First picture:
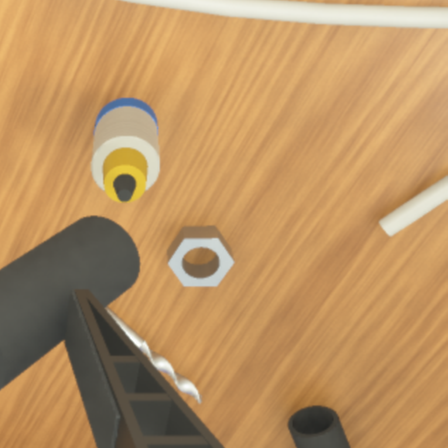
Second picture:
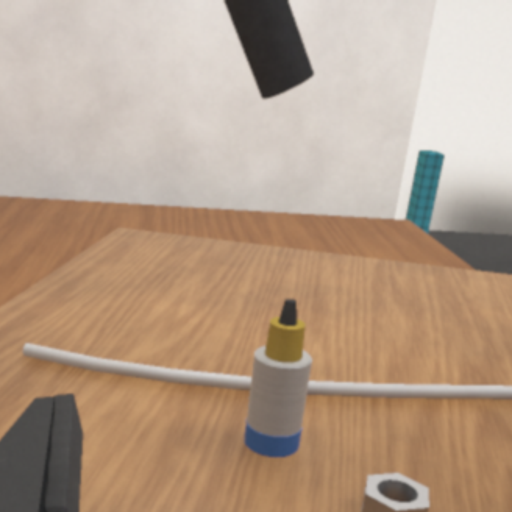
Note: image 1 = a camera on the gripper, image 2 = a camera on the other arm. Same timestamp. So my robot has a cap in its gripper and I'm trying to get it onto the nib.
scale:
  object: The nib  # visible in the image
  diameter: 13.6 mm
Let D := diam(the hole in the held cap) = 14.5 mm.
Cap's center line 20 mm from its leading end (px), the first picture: (49, 292)
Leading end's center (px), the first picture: (102, 255)
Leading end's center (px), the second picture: (287, 86)
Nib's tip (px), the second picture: (290, 300)
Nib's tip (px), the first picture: (124, 195)
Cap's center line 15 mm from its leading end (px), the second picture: (270, 40)
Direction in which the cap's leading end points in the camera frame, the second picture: [0.43, 0.80, 0.41]
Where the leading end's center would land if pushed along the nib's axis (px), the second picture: (264, 284)
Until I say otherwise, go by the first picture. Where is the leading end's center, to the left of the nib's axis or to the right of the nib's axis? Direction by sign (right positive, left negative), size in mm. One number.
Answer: -5
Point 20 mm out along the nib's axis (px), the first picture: (123, 227)
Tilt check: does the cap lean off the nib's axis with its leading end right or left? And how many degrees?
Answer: Right, 29°
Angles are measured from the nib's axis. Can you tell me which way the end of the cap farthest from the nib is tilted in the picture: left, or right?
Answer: Left
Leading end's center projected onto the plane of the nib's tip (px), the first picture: (109, 139)
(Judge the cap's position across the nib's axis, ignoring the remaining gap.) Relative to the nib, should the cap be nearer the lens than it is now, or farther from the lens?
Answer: Farther
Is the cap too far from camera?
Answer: No
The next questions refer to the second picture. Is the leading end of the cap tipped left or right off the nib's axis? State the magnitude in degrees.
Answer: Right, 28°
